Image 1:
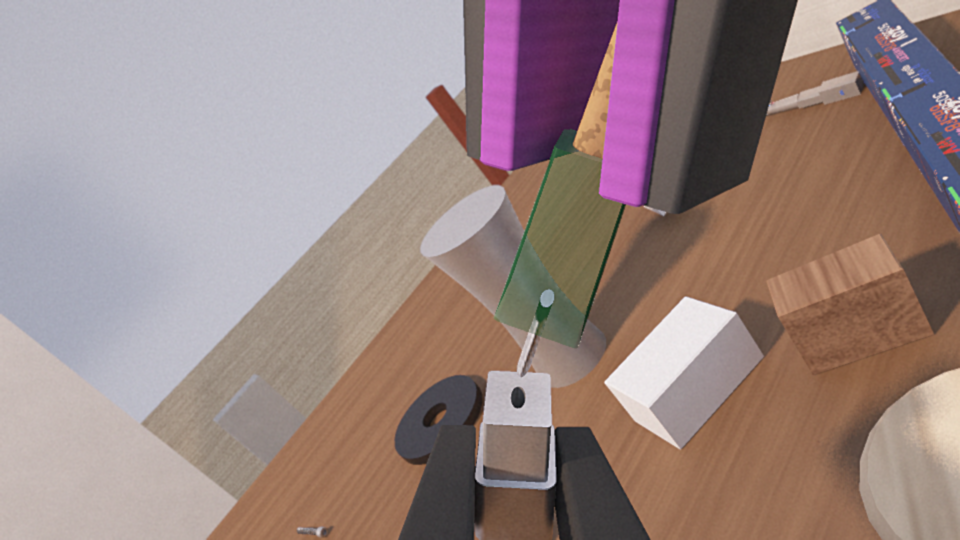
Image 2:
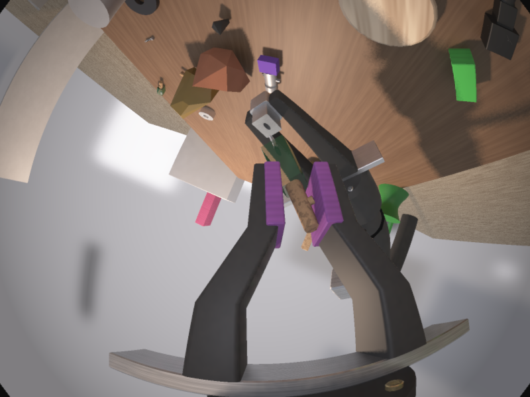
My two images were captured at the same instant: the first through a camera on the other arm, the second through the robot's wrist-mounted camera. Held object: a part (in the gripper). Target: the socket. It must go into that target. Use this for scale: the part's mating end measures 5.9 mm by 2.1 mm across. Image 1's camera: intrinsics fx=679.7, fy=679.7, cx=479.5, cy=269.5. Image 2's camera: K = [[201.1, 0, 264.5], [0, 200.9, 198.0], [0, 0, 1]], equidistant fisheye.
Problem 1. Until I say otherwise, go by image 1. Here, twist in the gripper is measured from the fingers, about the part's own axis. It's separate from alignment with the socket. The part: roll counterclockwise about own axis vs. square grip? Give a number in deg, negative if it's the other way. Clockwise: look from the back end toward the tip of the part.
29

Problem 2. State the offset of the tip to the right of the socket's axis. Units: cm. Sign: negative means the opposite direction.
0.1

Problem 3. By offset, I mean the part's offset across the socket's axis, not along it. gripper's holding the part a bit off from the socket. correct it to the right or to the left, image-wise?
to the left
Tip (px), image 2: (271, 137)
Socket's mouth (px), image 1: (518, 397)

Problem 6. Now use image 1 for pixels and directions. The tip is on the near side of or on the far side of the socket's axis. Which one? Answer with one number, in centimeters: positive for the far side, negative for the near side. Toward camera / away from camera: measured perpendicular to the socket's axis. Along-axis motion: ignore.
-0.3
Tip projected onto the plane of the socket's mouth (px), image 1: (521, 408)
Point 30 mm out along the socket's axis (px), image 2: (269, 162)

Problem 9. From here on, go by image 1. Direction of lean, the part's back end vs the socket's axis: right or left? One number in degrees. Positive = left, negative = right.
-14

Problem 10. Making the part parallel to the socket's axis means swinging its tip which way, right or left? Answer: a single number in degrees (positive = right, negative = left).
14
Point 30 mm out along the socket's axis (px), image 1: (523, 246)
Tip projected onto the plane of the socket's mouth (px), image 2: (270, 129)
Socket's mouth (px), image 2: (267, 126)
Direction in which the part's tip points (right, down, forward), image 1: [-0.24, 0.85, 0.47]

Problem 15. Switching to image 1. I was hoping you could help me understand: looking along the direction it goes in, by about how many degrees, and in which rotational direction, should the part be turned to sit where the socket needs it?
10° counterclockwise

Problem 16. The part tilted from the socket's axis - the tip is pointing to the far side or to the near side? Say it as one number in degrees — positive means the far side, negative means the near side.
1
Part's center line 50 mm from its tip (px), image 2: (301, 202)
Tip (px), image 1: (522, 369)
